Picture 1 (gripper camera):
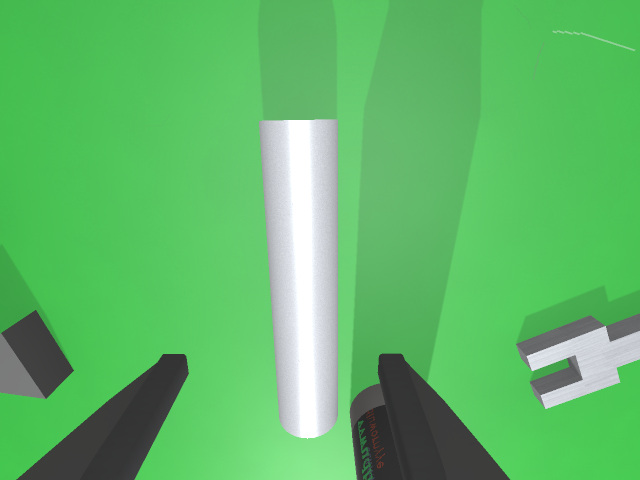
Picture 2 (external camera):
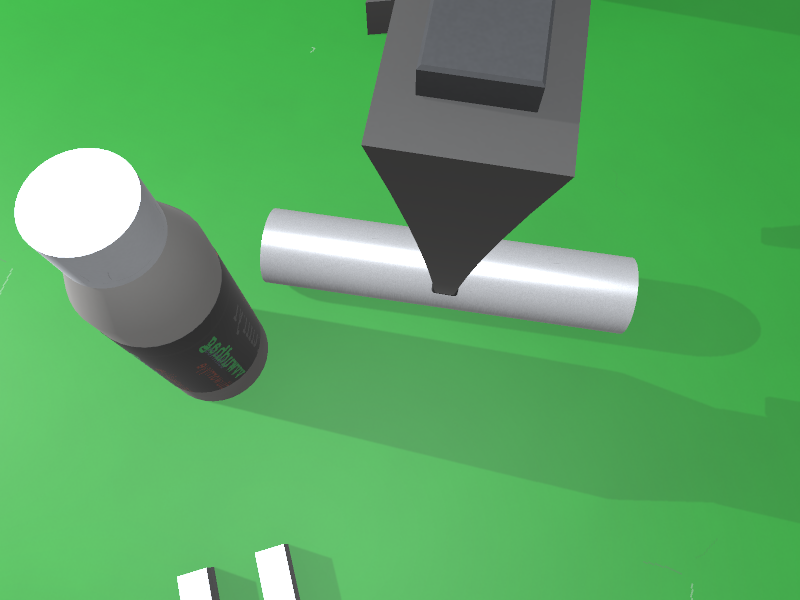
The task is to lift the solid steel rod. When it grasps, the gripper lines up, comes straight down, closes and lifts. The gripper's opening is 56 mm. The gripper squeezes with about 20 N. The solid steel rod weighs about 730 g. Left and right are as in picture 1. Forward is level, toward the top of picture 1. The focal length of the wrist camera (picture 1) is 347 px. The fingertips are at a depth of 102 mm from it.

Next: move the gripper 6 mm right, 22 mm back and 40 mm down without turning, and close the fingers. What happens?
It slips out of the fingers as they lift.
